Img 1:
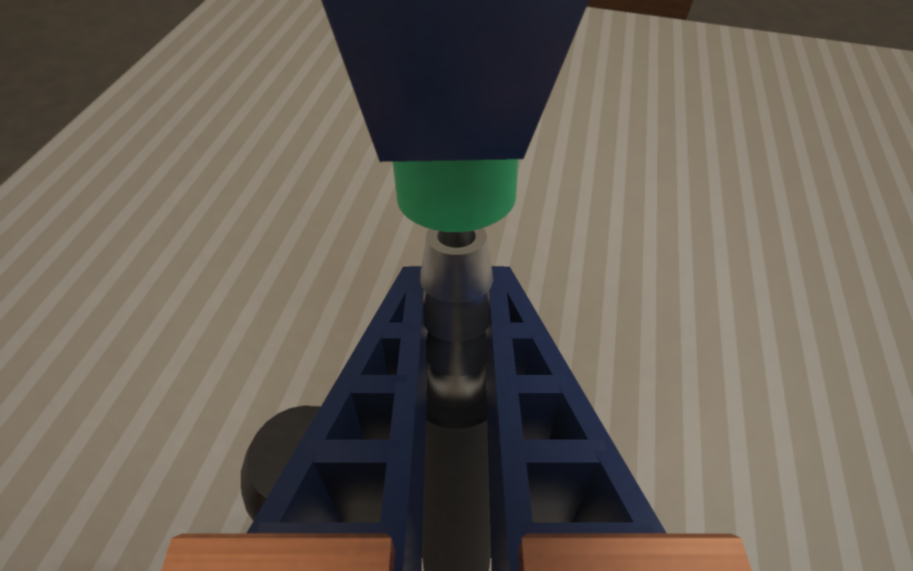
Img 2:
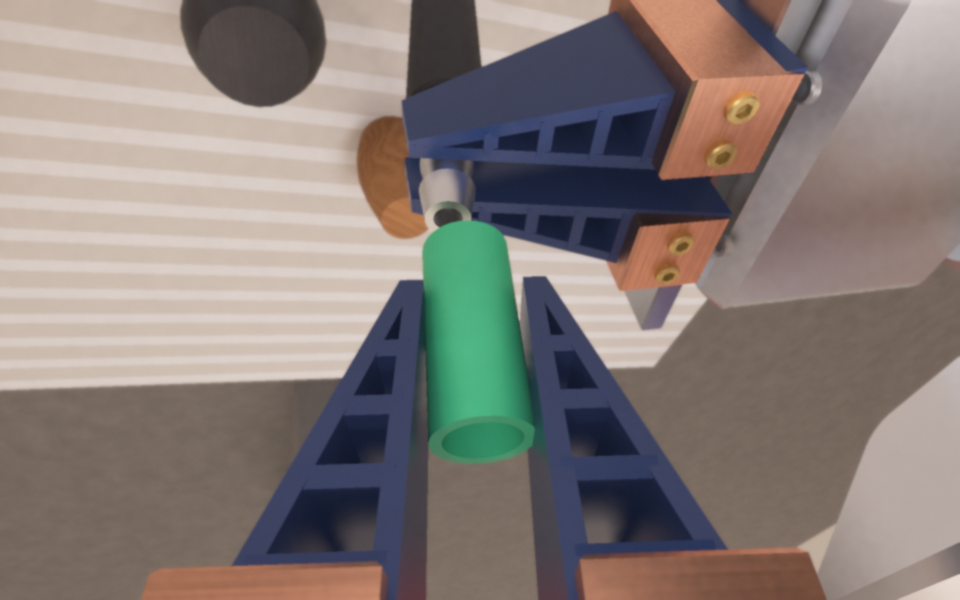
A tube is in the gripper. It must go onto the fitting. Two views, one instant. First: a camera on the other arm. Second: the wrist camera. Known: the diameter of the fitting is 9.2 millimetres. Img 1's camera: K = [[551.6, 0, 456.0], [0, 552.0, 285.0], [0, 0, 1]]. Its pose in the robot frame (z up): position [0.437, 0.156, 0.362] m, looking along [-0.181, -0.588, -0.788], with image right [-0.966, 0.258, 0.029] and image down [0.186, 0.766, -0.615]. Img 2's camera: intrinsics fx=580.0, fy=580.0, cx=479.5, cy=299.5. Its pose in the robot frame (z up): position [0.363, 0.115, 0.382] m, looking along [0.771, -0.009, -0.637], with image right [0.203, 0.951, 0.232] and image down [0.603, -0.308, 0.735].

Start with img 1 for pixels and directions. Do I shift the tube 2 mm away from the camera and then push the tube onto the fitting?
Not yet. Tilt the tube's rear end 2° away from the camera, pivoting on its leading end. Then make that move, and guide it straight on.

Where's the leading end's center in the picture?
(456, 197)

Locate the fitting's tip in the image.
(456, 235)

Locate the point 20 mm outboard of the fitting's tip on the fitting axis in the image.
(456, 64)

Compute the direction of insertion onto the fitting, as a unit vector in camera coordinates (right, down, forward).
[0.00, 0.75, 0.66]

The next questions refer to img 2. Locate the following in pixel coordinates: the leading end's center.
(464, 250)

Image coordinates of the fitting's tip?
(448, 218)

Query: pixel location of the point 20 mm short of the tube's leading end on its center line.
(475, 364)

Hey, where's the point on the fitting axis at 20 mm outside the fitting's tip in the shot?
(450, 320)

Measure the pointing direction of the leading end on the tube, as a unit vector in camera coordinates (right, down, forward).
[-0.09, -0.78, 0.62]

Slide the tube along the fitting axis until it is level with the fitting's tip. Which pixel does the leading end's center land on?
(463, 219)

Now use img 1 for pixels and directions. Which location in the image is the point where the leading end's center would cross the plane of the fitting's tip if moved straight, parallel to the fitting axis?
(456, 248)
